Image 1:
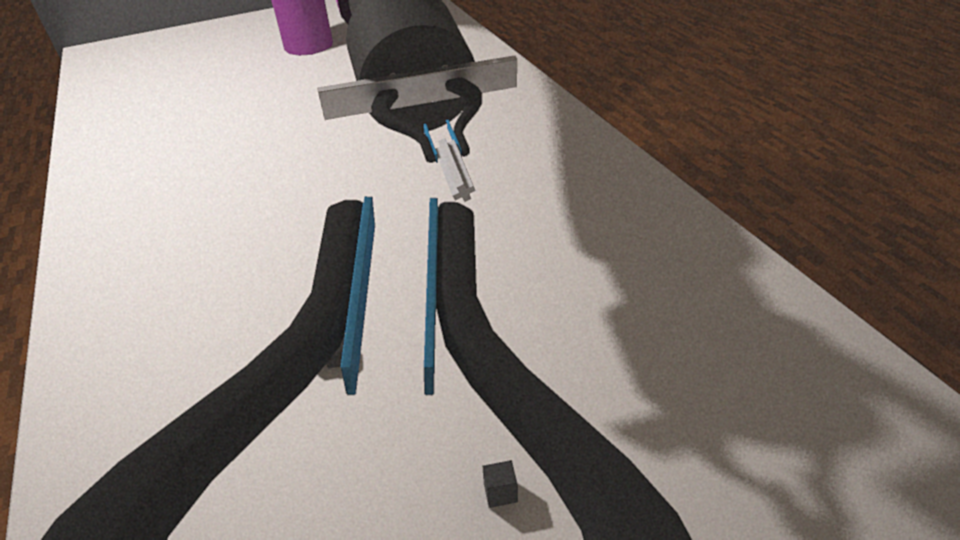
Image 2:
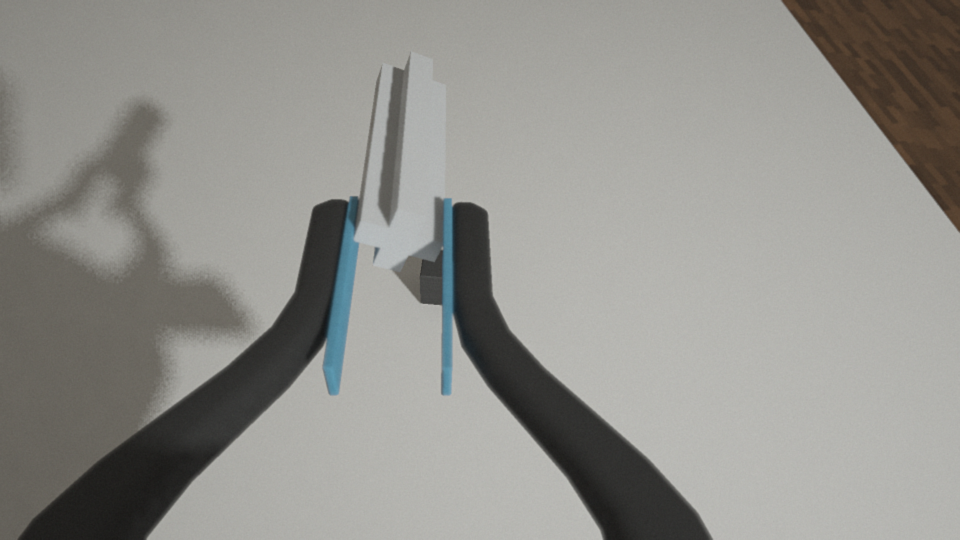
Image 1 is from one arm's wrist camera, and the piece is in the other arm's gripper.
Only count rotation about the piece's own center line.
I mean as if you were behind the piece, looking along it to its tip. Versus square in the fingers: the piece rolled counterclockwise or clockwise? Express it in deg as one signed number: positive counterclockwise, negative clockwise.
-20
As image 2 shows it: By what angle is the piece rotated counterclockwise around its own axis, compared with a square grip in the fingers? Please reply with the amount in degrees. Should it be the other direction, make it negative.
-20
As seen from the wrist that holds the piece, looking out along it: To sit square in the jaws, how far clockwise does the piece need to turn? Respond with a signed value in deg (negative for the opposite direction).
-20
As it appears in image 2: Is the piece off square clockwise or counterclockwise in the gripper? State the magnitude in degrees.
Clockwise, 20 degrees
